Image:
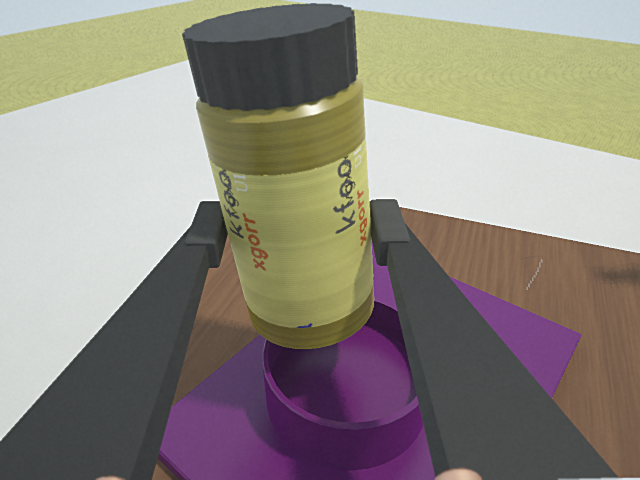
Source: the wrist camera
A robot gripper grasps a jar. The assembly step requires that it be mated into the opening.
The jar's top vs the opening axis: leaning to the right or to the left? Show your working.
Leading end at (312, 306)
50 mm back along its center line: (287, 143)
If it were straight, that would be at (309, 143)
The difference has a component of 22.7 px to the left
At about 4.42 px/mm, that's 22.7 / 4.42 = 5.1 mm
Its top leans asin(5.1 / 50) = 6° that way, so its leading end points to the right
Answer: Left

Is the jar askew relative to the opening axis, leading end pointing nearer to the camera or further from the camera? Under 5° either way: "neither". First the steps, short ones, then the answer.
Leading end at (312, 306)
50 mm back along its center line: (287, 143)
If it were straight, that would be at (309, 143)
The difference has a component of 0.5 px further from the camera
At about 1.86 px/mm, that's 0.5 / 1.86 = 0.3 mm
Its top leans asin(0.3 / 50) = 0° that way
Answer: neither

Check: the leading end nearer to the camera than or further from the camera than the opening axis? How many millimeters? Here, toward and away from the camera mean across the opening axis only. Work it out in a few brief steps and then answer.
Leading end at (312, 306), opening at (348, 350)
Gap along the axis ≈ 9.6 mm
Pushed straight in, it lands at (312, 330)
Its miss has a component of 19.8 px further from the camera
Scale that way ≈ 2.6 px/mm
Offset = 19.8 / 2.6 = 7.6 mm
Answer: Further, 7.6 mm

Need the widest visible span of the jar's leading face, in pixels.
110 px

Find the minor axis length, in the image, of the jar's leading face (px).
75 px

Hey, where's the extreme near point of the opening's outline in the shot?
(350, 422)

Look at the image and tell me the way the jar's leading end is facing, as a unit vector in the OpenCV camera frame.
[0.10, 0.82, 0.56]

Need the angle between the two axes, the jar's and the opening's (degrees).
6°
